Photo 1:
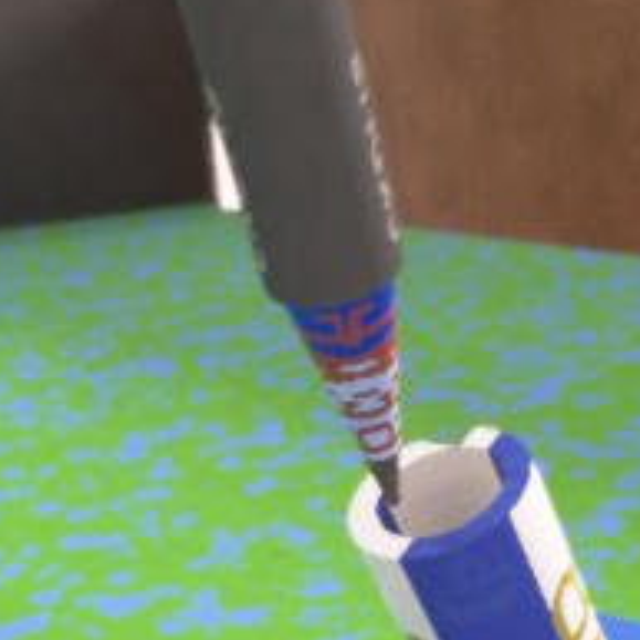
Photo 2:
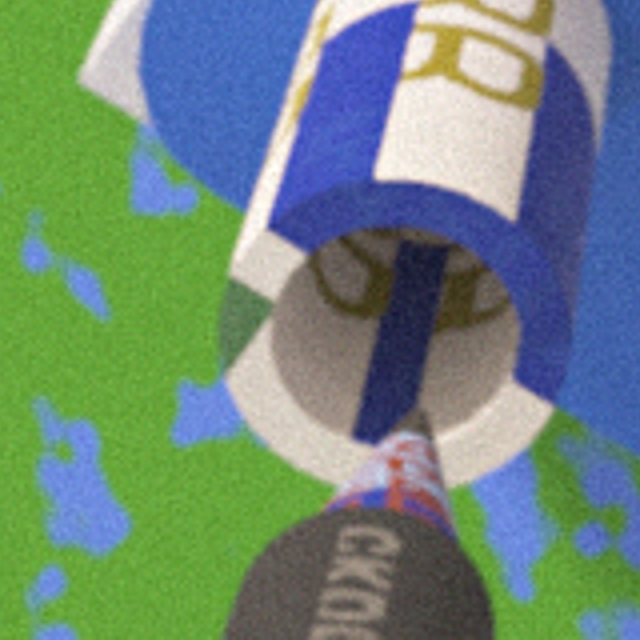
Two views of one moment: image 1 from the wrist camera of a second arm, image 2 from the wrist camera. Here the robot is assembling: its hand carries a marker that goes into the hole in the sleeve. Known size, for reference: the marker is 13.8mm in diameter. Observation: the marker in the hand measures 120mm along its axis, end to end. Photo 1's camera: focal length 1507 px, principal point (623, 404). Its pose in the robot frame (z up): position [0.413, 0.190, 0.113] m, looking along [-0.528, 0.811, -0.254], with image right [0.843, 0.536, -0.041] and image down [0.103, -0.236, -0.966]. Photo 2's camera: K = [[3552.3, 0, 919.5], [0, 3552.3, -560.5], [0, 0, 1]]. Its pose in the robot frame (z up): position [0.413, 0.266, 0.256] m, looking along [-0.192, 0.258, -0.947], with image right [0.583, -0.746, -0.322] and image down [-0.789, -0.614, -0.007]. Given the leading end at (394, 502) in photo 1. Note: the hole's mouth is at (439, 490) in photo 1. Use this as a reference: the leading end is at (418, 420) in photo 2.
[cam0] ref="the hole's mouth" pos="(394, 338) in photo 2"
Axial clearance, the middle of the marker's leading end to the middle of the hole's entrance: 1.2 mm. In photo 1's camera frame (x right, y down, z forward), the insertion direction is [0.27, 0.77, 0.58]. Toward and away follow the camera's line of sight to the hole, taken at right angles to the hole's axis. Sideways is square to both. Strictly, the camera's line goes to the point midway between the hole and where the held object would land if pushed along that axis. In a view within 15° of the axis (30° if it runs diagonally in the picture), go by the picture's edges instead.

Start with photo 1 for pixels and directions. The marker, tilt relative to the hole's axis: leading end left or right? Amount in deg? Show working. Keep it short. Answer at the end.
Leading end at (394, 502)
50 mm back along its center line: (283, 76)
If it were straight, that would be at (196, 93)
The difference has a component of 85.4 px right
At about 11.3 px/mm, that's 85.4 / 11.3 = 7.6 mm
Its rear end leans asin(7.6 / 50) = 9° that way, so its leading end points left
Answer: Left, 9°
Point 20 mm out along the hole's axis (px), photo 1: (374, 345)
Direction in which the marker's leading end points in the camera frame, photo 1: [0.11, 0.80, 0.59]
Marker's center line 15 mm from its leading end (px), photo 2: (392, 519)
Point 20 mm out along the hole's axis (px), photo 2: (353, 520)
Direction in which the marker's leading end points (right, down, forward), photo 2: [-0.04, -0.10, 0.99]
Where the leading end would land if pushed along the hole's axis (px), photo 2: (420, 410)
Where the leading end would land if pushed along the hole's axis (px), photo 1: (398, 510)
